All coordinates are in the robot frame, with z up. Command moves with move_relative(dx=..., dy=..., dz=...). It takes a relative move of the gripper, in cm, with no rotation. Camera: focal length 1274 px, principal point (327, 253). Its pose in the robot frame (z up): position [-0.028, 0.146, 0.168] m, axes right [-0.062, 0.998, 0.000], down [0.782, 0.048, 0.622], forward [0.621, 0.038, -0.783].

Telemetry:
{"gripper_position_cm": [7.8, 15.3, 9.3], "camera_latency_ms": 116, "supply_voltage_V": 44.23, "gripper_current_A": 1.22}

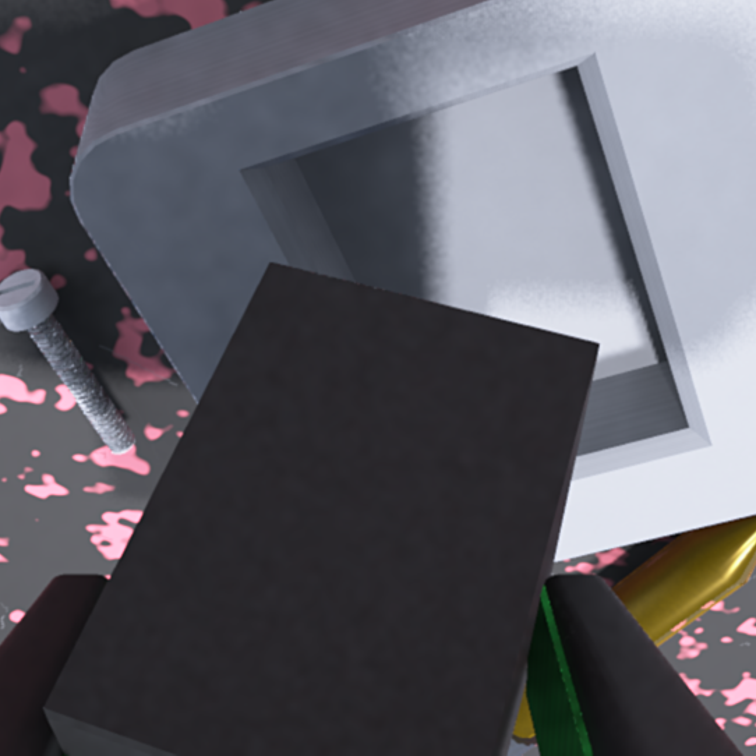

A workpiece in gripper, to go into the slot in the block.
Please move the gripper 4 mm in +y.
move_relative(dx=0.0, dy=0.4, dz=0.0)
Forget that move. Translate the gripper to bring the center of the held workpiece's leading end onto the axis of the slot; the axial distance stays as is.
move_relative(dx=-0.6, dy=0.9, dz=0.0)
